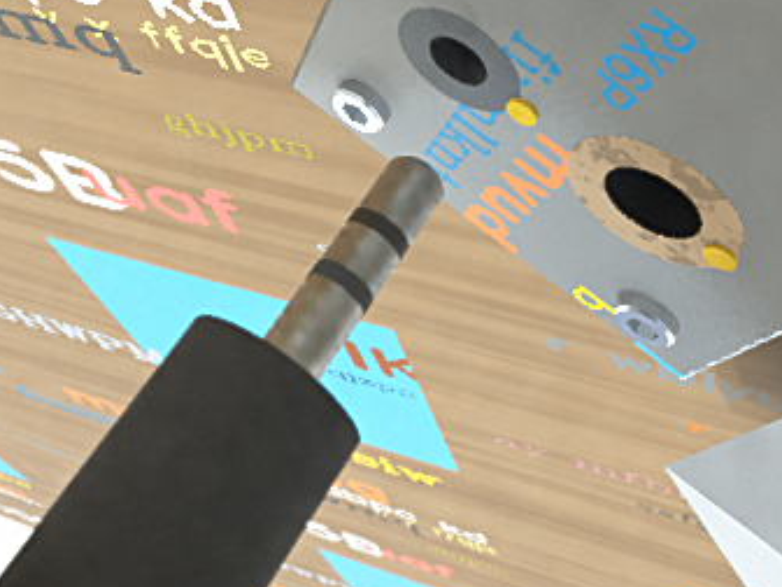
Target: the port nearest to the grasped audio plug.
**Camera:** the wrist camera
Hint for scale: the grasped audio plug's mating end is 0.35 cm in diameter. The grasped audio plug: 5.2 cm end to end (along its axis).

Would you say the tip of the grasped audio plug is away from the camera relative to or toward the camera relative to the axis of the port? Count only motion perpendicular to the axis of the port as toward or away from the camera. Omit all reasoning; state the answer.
toward
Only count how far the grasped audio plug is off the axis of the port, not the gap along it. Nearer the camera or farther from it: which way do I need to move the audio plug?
Farther from it.
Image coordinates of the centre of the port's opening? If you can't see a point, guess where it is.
(458, 60)
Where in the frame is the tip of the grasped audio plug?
(421, 171)
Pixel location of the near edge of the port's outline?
(468, 45)
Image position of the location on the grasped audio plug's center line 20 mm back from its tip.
(200, 488)
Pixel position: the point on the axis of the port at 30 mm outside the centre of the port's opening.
(132, 499)
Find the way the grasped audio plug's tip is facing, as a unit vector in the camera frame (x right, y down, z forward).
[0.55, -0.65, 0.52]
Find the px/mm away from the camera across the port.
8.7
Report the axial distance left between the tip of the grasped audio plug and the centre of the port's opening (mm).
7.9 mm
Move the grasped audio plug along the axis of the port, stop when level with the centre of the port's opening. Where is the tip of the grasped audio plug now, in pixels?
(492, 72)
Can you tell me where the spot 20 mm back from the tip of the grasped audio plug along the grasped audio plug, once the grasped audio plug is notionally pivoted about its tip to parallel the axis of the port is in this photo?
(197, 485)
